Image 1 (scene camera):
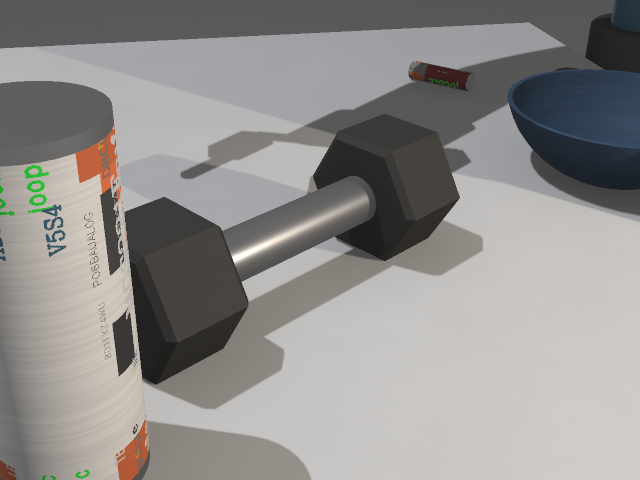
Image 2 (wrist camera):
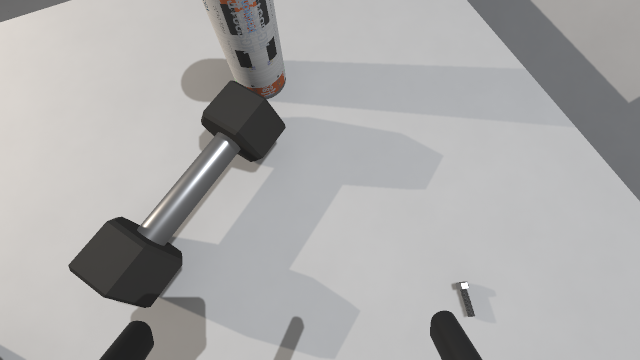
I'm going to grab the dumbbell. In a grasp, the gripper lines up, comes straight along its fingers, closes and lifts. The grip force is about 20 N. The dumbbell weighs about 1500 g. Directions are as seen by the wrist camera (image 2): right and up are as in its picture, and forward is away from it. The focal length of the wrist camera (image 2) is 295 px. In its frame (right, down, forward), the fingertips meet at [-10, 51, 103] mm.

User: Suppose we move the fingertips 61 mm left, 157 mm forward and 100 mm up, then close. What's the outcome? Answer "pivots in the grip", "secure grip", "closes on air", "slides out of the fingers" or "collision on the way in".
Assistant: slides out of the fingers

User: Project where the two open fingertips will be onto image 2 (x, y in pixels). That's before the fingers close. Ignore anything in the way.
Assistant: [186, 125] and [294, 122]

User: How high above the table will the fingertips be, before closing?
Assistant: 37 mm

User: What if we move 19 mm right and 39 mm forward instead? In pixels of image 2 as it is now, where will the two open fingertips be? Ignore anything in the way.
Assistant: [240, 290] and [438, 284]

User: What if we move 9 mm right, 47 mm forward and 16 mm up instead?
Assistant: [223, 253] and [411, 247]

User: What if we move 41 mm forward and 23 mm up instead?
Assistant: [202, 240] and [397, 234]

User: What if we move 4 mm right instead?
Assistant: [166, 331] and [439, 322]

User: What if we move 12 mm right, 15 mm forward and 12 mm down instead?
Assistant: [205, 343] and [443, 335]

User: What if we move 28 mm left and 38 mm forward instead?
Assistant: [139, 290] and [340, 284]

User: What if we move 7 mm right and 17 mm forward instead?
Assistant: [196, 310] and [429, 302]

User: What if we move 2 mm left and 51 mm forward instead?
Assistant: [206, 281] and [388, 275]
